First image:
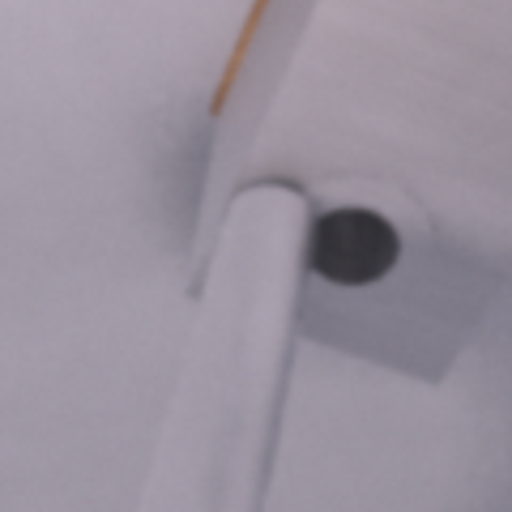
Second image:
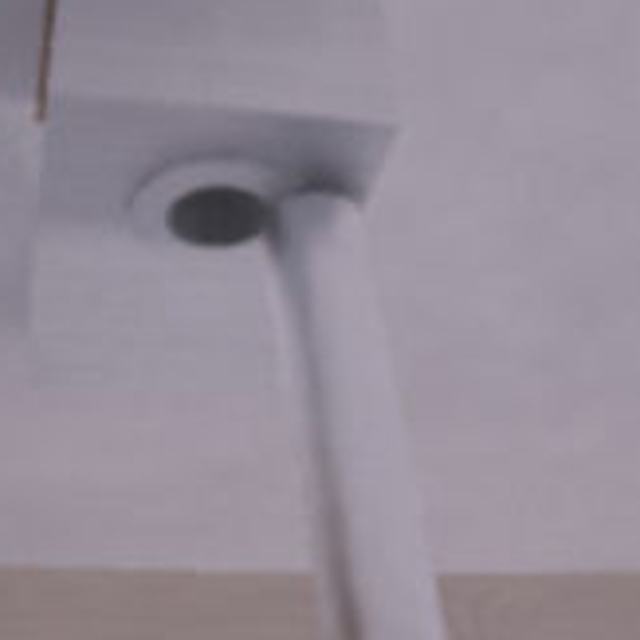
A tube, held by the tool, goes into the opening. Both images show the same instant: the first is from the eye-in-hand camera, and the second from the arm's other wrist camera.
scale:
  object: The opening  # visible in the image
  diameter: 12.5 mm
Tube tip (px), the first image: [271, 225]
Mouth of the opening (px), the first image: [352, 247]
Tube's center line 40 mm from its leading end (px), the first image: [221, 436]
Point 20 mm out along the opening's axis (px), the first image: [350, 343]
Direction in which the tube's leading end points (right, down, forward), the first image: [0.22, -0.54, 0.81]
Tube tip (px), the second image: [310, 224]
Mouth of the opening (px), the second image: [218, 218]
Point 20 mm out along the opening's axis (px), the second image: [224, 365]
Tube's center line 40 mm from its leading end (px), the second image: [365, 535]
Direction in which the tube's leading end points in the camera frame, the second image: [-0.18, -0.88, 0.45]
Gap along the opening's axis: 1 mm
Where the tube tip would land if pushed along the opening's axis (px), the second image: [310, 220]
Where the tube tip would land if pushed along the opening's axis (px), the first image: [272, 223]
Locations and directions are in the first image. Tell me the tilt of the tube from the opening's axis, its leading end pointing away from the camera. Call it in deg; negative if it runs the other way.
0
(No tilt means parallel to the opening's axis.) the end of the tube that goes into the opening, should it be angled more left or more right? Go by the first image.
left
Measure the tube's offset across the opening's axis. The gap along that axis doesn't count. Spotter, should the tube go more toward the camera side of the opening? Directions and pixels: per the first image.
No
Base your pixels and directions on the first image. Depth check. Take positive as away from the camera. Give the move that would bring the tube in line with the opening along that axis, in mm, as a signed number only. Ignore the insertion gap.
+3
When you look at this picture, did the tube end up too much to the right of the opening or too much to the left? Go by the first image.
left
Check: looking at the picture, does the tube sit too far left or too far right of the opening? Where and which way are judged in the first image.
Too far left
